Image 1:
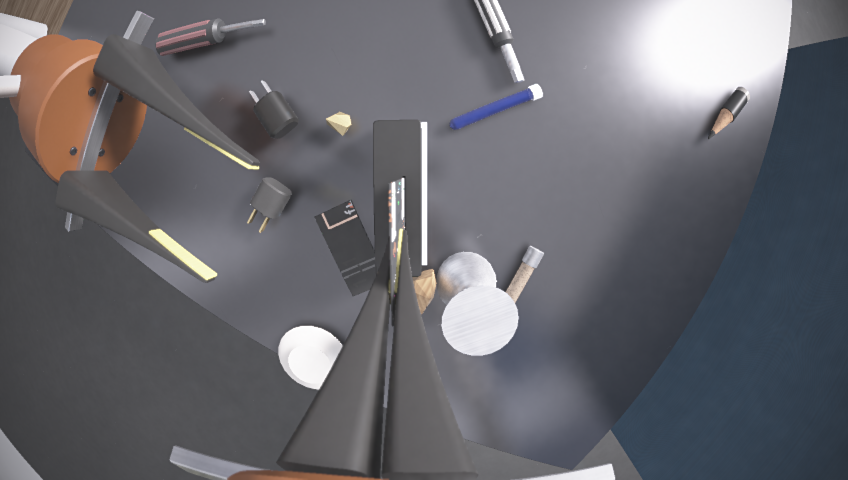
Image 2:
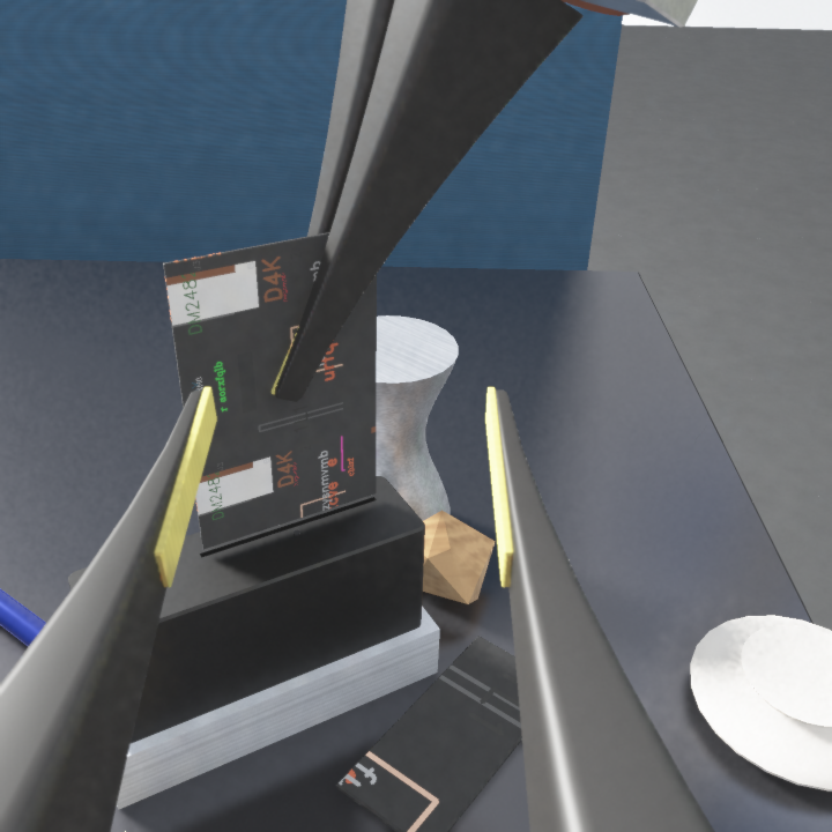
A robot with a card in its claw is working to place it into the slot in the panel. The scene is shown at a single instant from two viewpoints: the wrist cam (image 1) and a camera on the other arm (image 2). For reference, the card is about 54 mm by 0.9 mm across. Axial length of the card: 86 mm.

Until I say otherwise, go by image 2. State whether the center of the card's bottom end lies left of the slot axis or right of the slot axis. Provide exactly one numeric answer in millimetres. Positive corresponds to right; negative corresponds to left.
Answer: 0.4

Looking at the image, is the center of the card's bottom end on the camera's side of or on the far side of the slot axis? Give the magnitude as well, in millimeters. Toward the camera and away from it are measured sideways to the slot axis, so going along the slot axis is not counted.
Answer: 0.2 mm to the far side

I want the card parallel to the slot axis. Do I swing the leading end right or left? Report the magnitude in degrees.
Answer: 0°
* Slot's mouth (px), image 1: x=404, y=221
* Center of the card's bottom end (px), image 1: x=404, y=222
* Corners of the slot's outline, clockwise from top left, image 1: x=402, y=177, x=405, y=177, x=406, y=264, x=403, y=264
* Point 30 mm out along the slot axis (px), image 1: x=401, y=230
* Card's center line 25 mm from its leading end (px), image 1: x=401, y=229
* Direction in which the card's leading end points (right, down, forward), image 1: [0.00, -0.20, 0.98]
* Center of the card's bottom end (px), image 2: x=292, y=519
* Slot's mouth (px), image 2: x=291, y=525
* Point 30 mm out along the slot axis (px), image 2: x=286, y=441
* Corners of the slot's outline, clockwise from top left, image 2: x=201, y=553, x=372, y=497, x=375, y=500, x=203, y=557
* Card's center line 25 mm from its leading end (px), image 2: x=288, y=450
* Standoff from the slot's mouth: 2.1 mm
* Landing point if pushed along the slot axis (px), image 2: x=293, y=525
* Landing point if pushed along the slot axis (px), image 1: x=404, y=222
